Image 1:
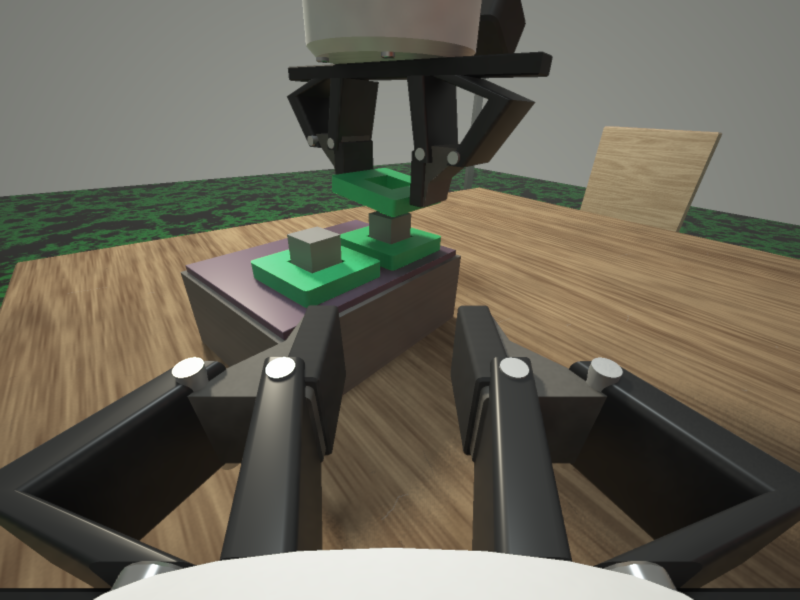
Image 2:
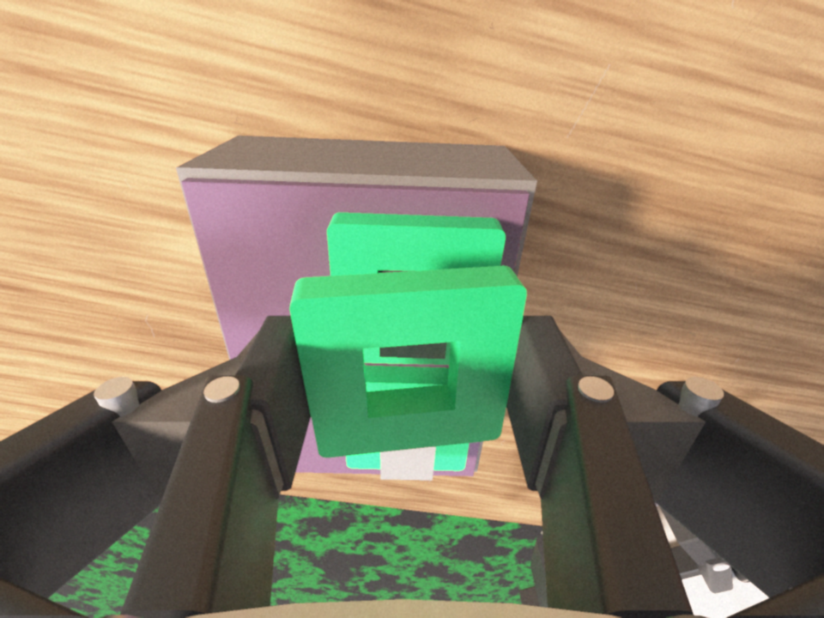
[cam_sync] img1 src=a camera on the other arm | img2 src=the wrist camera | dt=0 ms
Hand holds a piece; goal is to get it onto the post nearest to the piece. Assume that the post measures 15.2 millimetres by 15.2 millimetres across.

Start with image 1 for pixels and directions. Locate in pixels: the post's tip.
(390, 213)
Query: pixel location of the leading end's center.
(387, 197)
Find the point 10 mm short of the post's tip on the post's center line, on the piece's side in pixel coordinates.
(390, 193)
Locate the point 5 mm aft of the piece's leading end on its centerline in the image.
(388, 187)
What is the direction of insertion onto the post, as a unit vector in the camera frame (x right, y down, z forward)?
[-0.03, 0.87, 0.49]
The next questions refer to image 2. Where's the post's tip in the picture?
(413, 331)
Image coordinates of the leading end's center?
(407, 356)
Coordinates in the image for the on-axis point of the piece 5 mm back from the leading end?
(410, 372)
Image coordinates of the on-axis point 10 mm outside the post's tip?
(413, 361)
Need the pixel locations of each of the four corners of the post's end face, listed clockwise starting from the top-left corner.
(378, 301), (451, 303), (445, 359), (379, 357)
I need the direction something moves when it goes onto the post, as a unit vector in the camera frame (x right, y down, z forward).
[0.00, -0.55, 0.84]
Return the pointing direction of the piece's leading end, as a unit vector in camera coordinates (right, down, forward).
[-0.12, -0.54, 0.83]
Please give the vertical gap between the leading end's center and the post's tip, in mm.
7.8
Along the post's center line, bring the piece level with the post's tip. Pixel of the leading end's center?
(407, 333)
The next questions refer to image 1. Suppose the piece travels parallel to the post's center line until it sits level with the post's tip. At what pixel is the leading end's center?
(387, 213)
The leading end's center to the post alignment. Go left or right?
Right
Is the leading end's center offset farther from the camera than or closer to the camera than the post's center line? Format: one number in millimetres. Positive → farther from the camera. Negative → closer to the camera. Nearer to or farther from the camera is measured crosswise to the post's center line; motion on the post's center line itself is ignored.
0.4
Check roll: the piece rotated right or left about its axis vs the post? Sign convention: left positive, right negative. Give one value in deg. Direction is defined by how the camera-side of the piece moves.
-2
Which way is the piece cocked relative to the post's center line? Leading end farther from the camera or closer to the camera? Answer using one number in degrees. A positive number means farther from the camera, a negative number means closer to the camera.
4
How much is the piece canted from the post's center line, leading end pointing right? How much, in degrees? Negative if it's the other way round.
-6
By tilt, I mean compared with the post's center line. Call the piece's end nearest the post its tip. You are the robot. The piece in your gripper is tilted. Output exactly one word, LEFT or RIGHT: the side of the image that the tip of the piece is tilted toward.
LEFT
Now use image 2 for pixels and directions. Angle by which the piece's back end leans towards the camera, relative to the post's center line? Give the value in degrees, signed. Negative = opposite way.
0
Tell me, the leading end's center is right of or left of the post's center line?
Left
